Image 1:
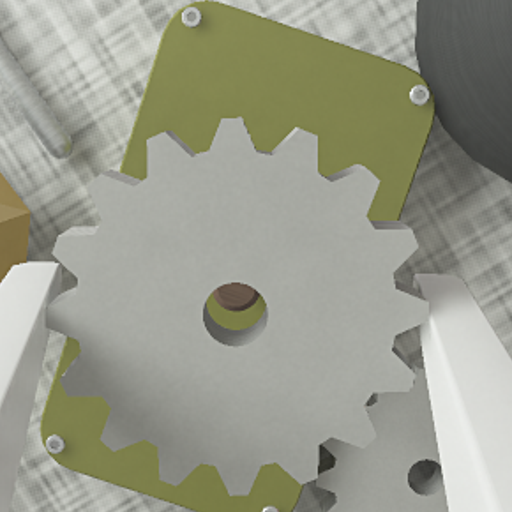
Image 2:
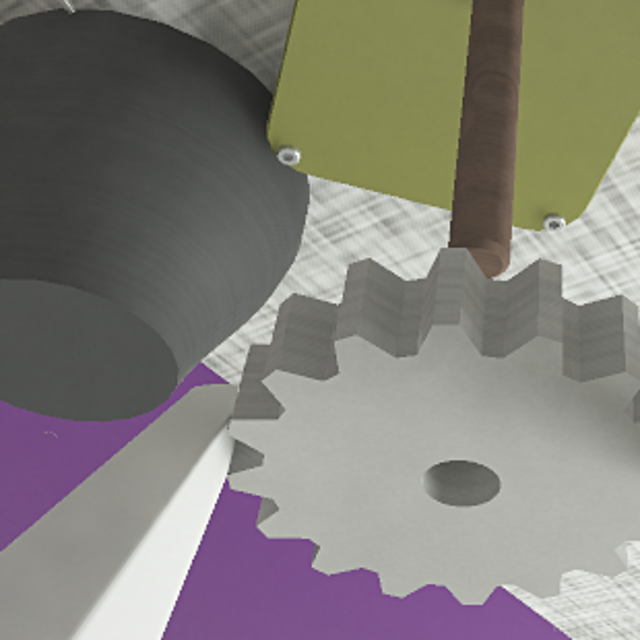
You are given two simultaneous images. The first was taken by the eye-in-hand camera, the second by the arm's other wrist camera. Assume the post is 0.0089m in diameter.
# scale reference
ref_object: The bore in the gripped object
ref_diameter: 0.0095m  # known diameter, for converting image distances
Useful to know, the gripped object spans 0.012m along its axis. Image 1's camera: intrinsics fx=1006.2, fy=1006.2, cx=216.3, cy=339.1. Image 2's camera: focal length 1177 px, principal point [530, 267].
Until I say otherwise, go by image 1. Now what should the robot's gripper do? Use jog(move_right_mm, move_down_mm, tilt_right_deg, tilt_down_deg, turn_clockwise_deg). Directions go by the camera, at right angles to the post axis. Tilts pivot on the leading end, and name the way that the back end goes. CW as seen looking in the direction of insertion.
jog(-0.1, 0.0, 1, -5, 0)
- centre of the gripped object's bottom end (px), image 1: [236, 300]
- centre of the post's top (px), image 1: [236, 287]
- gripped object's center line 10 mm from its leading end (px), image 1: [235, 312]
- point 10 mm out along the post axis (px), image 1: [236, 292]
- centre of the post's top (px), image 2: [478, 264]
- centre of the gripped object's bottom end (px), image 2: [466, 407]
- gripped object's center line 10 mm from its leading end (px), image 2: [461, 473]
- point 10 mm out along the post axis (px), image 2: [473, 321]
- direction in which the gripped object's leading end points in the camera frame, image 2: [0.02, -0.70, 0.72]
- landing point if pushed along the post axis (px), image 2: [477, 264]
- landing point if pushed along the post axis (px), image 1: [236, 287]
